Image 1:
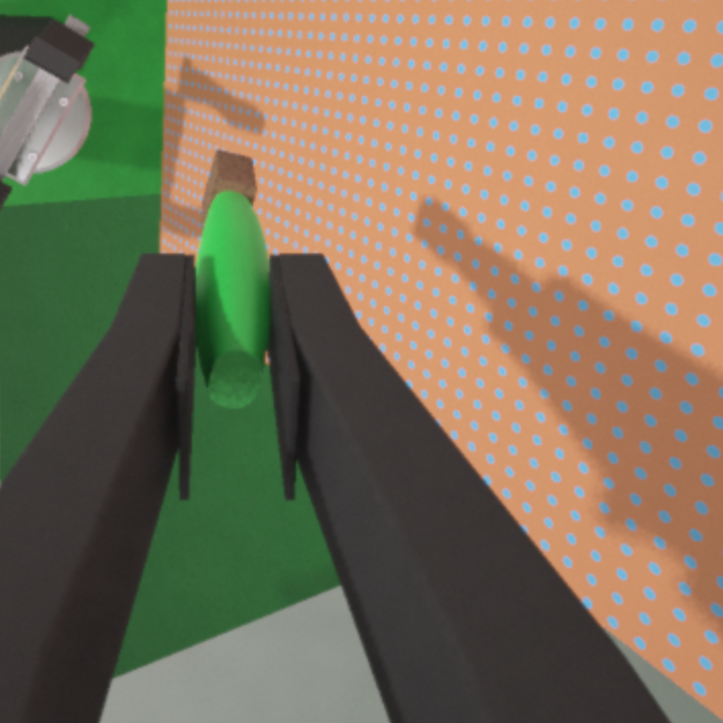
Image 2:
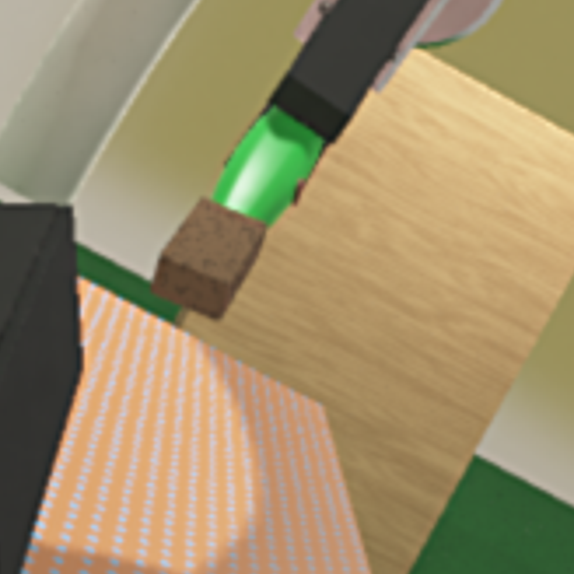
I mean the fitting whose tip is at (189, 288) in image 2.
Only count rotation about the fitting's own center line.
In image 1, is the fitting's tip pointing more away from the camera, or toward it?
away
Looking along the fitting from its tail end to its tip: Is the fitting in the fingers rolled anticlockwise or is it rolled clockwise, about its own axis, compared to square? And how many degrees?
14° clockwise
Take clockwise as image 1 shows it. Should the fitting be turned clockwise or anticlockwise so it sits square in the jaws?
anticlockwise
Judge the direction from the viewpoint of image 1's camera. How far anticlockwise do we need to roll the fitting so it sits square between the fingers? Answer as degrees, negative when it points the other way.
+14
